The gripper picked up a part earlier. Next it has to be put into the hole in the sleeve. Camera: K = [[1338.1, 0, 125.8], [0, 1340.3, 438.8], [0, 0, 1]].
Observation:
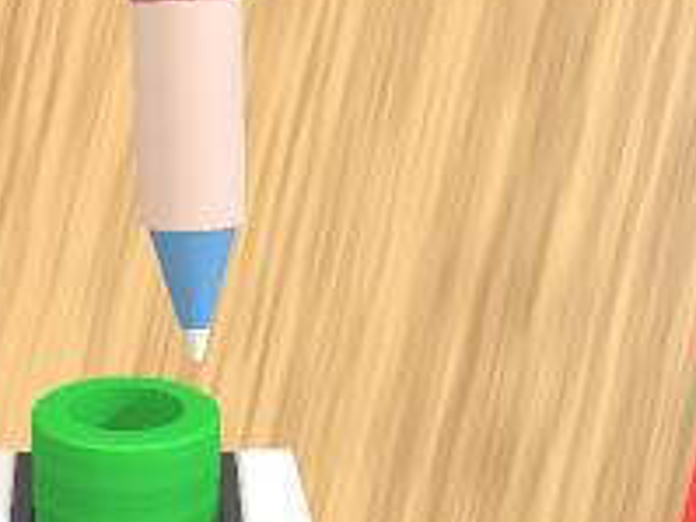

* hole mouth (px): (126, 408)
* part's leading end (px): (196, 359)
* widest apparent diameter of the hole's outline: 117 px
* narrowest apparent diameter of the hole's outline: 44 px
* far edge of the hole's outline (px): (127, 386)
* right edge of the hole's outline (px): (185, 408)
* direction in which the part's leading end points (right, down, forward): [0.05, 0.95, 0.32]
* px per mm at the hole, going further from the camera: 4.6
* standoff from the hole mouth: 5.7 mm
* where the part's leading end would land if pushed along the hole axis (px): (194, 427)
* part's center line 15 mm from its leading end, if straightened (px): (200, 168)
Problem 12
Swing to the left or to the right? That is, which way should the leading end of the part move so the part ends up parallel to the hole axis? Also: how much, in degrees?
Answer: left, 3 degrees
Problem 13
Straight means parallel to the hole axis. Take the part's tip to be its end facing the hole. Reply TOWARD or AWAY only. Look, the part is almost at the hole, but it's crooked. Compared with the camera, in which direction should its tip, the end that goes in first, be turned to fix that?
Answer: AWAY
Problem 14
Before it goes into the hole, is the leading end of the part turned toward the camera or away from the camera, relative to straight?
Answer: toward
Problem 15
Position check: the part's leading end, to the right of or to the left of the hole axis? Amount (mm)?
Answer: right, 5.6 mm
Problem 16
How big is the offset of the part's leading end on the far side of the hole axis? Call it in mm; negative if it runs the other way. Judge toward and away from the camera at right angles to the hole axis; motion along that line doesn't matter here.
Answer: -3.8
